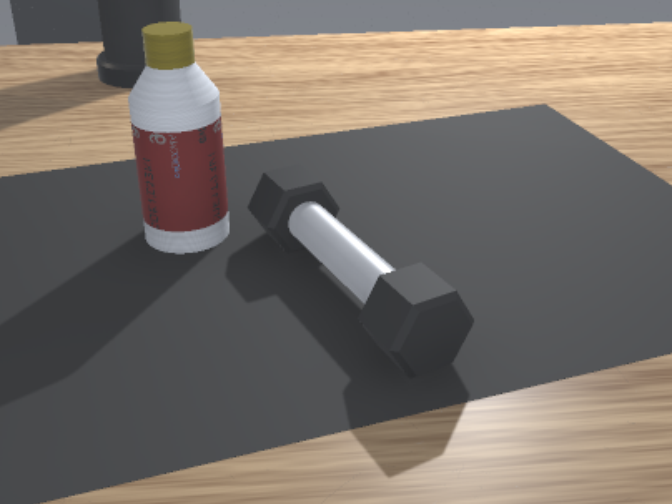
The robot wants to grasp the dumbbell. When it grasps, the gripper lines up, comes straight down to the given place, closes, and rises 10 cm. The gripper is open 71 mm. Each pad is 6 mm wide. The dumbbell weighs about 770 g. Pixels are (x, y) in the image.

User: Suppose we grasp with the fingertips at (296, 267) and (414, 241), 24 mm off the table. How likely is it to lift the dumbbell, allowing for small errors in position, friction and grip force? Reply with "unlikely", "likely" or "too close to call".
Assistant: too close to call
